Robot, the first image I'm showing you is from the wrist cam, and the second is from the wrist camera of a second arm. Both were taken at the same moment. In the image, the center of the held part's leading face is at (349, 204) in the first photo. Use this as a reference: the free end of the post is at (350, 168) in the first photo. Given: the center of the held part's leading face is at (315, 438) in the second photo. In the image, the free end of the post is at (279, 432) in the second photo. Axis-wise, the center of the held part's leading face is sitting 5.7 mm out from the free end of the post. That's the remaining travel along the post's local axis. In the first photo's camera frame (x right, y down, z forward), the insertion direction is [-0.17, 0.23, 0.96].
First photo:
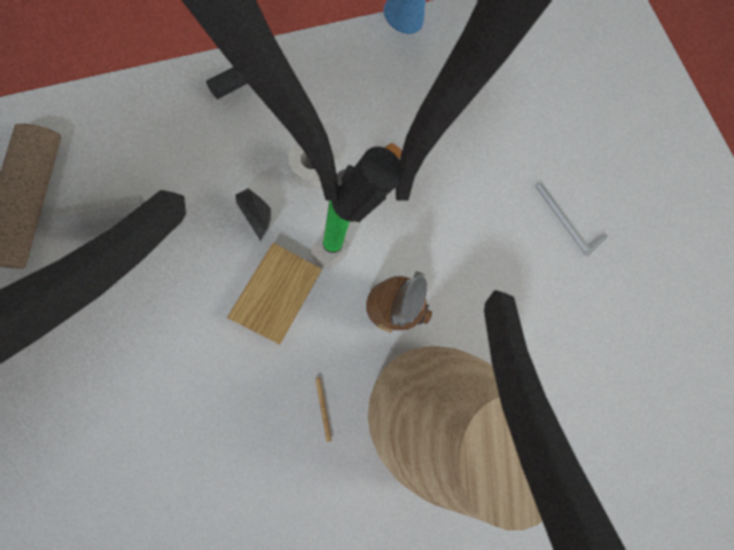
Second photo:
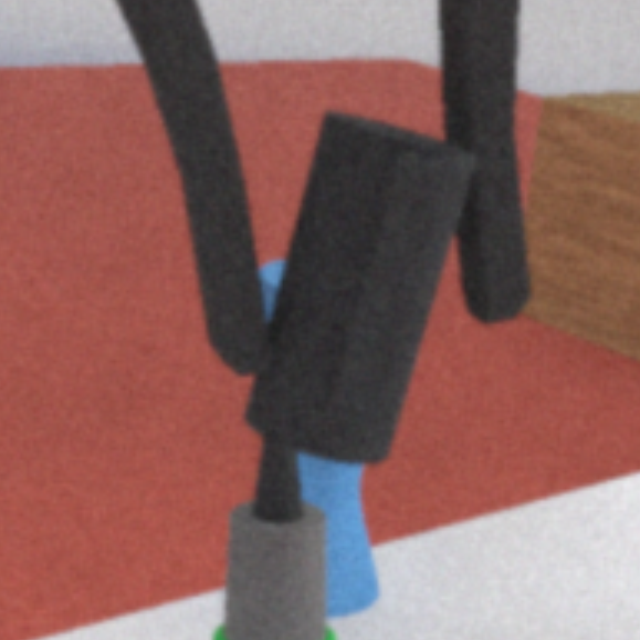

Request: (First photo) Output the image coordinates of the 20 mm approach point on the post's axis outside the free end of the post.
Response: (357, 139)
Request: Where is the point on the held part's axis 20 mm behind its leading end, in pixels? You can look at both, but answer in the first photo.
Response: (369, 181)
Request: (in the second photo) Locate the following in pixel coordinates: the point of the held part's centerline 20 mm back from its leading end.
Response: (371, 238)
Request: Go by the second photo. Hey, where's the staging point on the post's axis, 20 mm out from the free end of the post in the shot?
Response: (283, 249)
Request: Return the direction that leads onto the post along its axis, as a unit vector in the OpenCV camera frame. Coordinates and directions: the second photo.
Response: [-0.04, 0.94, 0.33]
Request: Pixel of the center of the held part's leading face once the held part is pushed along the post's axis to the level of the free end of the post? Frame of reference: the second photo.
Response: (313, 493)
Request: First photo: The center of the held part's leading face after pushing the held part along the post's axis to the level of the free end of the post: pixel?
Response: (347, 210)
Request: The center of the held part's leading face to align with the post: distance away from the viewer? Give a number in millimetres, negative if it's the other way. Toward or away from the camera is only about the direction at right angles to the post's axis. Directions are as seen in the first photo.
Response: 19.0
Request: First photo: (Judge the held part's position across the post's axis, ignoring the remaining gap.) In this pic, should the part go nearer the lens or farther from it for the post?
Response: Farther
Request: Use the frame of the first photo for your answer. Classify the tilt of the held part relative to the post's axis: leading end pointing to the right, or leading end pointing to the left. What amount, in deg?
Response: 14° left
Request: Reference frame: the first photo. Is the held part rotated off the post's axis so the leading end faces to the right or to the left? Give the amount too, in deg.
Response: 14° left
